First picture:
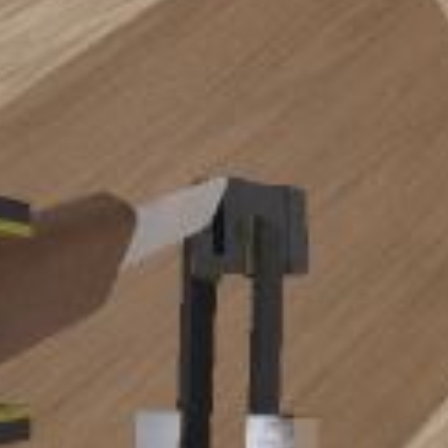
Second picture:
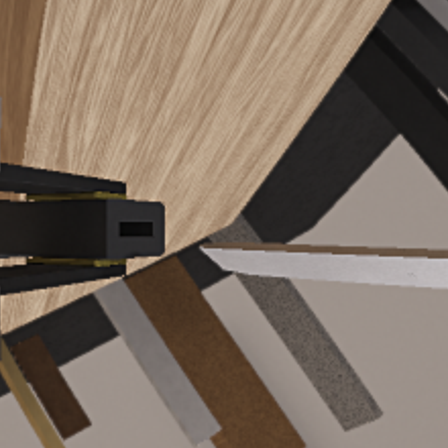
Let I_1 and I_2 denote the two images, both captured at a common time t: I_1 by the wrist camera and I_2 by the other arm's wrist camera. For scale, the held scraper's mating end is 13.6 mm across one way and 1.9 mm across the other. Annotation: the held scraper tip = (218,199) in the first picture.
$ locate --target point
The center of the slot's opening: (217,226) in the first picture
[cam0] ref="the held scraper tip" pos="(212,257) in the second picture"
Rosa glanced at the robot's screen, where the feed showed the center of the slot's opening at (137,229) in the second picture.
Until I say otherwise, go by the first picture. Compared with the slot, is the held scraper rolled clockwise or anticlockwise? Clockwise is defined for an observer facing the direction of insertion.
Clockwise
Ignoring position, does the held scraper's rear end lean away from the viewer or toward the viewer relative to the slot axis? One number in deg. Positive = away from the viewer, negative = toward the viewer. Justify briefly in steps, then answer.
Tip at (218,199)
50 mm back along its center line: (146,230)
If it were straight, that would be at (139,186)
The difference has a component of 10.2 px toward the viewer
At about 4.26 px/mm, that's 10.2 / 4.26 = 2.4 mm
Its rear end leans asin(2.4 / 50) = 3° that way, so its tip points away from the viewer
So: -3
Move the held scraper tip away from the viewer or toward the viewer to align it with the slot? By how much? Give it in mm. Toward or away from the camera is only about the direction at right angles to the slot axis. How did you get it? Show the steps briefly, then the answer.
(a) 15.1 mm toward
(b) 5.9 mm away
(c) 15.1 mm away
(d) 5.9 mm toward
The first picture: tip at (218,199), slot at (217,226)
The second picture: tip at (212,257), slot at (137,229)
Let g be the gap along the axis, d the offset away from the first picture's camera, and s the offset downward in the first picture
s ≈ -7.0 mm
In the first picture it looks 0.4 mm out along the axis: 0.34 g + 0.94 d + 0.03 s = 0.4
In the second picture it looks 18.3 mm out along the axis: 0.83 g + 0.09 d - 0.55 s = 18.3
Solving: g = 18.0 mm, d = -5.9 mm
So: b
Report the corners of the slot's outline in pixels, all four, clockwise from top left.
(210,198), (222,197), (224,253), (211,253)
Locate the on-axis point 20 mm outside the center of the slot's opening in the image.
(191,223)
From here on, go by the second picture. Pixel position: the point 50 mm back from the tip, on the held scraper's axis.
(411,268)
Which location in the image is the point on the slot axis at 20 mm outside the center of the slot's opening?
(208,229)
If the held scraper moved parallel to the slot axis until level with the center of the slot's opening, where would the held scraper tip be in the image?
(150,255)
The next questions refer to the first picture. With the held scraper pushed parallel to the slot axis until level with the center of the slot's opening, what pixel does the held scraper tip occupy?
(240,203)
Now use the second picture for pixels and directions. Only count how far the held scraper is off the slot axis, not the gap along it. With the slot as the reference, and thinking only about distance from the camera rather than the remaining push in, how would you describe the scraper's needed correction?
Closer to the camera
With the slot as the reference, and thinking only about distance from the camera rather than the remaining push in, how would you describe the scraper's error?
Further from the camera than the target
